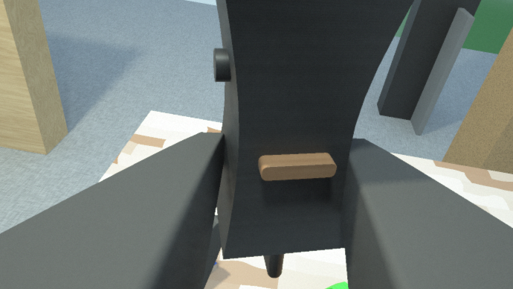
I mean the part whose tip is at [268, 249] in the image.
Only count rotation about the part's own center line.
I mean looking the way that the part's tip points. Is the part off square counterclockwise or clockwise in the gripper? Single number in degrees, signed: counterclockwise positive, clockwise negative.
14

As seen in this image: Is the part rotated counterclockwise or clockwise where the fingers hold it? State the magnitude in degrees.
counterclockwise, 14°

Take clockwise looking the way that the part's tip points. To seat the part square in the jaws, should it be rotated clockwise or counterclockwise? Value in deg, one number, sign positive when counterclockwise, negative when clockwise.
-14

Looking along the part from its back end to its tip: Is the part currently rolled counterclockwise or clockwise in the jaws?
counterclockwise
